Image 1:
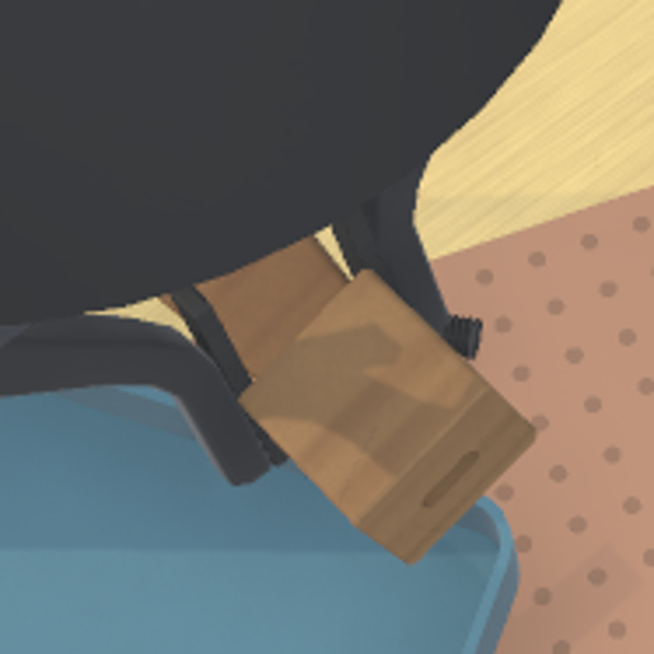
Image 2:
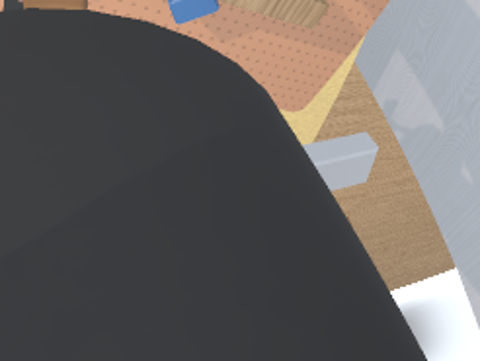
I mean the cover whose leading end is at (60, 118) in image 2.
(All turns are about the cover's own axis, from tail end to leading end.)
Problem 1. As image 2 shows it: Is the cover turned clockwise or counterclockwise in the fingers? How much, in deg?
clockwise, 14°
